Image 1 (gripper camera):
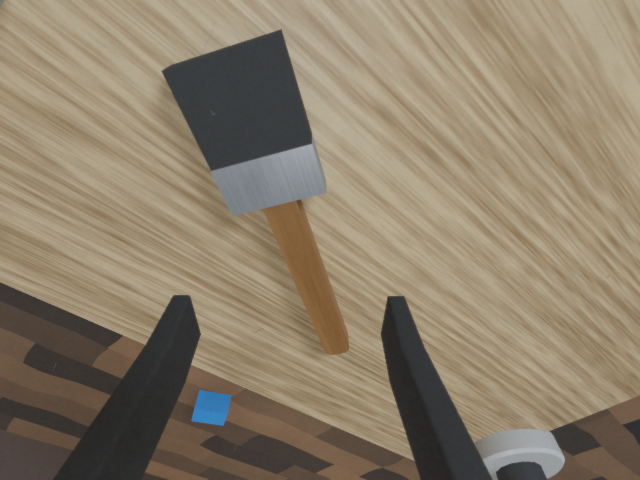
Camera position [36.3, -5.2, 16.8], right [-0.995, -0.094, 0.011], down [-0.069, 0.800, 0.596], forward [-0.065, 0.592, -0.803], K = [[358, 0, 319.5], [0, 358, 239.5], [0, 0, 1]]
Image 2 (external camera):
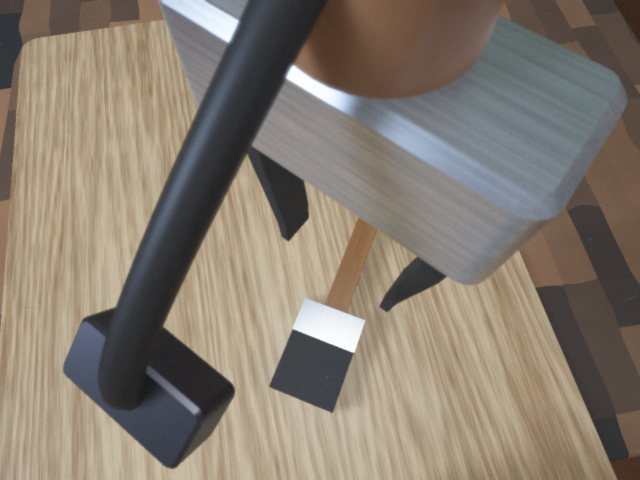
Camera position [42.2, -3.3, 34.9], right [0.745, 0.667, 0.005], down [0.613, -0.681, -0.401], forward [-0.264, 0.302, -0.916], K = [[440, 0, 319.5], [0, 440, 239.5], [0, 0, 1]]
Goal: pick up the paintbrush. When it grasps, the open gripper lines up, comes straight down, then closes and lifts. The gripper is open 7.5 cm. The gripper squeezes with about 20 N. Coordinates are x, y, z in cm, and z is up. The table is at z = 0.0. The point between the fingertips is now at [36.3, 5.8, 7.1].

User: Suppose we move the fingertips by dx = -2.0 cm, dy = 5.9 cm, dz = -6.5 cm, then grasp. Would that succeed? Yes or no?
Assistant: Yes
